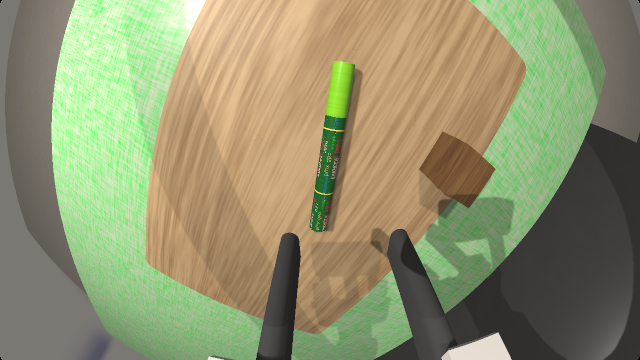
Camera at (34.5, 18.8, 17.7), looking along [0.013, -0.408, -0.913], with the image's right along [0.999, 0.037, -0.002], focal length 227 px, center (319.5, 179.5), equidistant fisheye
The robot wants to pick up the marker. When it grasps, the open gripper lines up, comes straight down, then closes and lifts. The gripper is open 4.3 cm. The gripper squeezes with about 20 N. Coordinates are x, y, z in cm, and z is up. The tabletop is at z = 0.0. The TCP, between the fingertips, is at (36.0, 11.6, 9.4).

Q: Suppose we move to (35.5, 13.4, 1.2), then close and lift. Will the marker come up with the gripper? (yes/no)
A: no
